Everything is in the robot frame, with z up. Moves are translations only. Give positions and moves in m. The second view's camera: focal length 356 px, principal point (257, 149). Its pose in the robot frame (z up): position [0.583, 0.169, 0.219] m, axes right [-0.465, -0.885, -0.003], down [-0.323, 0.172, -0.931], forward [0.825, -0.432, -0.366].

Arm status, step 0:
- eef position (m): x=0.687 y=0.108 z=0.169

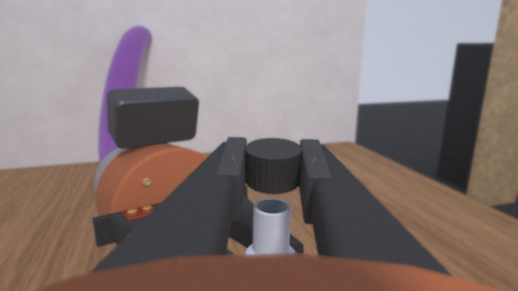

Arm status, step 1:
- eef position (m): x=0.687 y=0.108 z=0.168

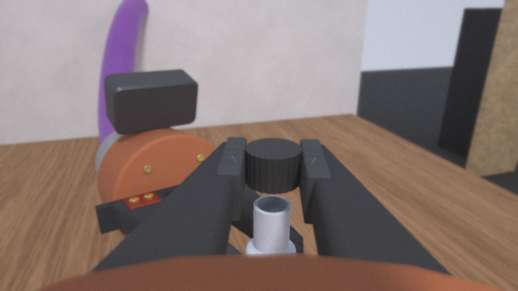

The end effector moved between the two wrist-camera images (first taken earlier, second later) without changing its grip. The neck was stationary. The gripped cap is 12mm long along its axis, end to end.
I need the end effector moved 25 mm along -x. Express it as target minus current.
x=-0.025 y=0.000 z=0.000
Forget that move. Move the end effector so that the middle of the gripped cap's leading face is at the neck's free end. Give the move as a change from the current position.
x=0.003 y=-0.002 z=-0.011
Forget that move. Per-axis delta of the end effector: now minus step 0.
x=0.000 y=0.000 z=-0.001
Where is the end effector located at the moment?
x=0.687 y=0.108 z=0.168
